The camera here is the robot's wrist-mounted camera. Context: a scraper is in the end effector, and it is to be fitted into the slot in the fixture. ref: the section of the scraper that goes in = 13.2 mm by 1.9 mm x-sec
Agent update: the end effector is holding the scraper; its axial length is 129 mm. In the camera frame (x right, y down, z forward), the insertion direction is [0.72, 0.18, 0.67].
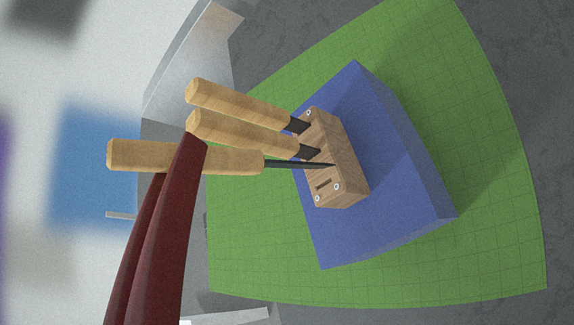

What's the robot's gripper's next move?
Swing the scraper's back end 7° toward the top of the picture and 5° nearer to the camera, pivoting on its tip. Turn it 21° anticlockwise, as seen from its back end. Move the scraper 12.0 mm toward the bottom of the picture and 9.7 mm further from the camera. Then guide it straight in.

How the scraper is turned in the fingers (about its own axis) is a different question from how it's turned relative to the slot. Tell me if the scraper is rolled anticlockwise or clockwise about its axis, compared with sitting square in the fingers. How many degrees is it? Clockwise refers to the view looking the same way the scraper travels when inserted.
20° clockwise
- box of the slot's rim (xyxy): [315, 177, 331, 190]
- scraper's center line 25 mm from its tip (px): (299, 165)
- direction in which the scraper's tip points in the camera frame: [0.80, 0.06, 0.60]
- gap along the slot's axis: 10.4 mm
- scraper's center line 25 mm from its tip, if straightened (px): (302, 160)
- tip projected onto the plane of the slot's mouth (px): (337, 168)
